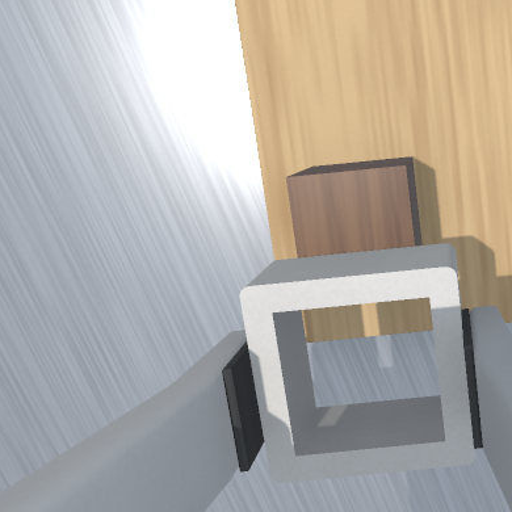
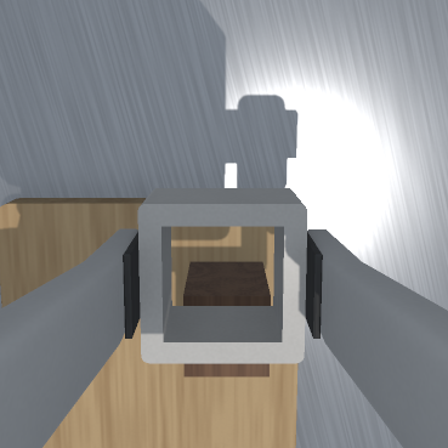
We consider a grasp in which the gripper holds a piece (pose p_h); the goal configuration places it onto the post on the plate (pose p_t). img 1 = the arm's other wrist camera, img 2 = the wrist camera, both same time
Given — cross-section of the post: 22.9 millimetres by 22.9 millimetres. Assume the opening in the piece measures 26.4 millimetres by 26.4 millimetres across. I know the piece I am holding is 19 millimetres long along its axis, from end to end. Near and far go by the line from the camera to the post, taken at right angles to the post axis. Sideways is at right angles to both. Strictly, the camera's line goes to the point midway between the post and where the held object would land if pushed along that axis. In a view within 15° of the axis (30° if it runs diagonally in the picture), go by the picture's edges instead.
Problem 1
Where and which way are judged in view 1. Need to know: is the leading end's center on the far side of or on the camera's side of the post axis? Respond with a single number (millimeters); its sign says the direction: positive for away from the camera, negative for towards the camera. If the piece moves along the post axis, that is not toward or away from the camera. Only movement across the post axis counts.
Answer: 18.3

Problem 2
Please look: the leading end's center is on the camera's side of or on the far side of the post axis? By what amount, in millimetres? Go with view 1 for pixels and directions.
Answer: 18.3 mm to the far side

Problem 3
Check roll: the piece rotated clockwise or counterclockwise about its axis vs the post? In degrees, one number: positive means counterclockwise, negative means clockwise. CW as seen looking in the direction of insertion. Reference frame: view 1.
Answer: 0
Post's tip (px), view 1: (353, 230)
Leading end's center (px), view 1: (372, 339)
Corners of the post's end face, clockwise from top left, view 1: (285, 177), (405, 165), (418, 281), (302, 293)
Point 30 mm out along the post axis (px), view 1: (325, 266)
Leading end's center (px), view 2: (222, 257)
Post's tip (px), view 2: (226, 337)
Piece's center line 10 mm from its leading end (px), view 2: (222, 271)
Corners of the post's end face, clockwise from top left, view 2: (183, 296), (270, 296), (269, 377), (184, 377)
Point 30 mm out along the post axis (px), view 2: (227, 413)
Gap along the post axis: 0.5 mm
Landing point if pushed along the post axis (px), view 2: (222, 256)
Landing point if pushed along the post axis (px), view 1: (373, 338)

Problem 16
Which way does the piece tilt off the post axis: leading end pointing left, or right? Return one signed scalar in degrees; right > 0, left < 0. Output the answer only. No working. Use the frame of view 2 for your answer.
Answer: 0

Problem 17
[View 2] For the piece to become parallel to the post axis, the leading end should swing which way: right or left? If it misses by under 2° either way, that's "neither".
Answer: neither
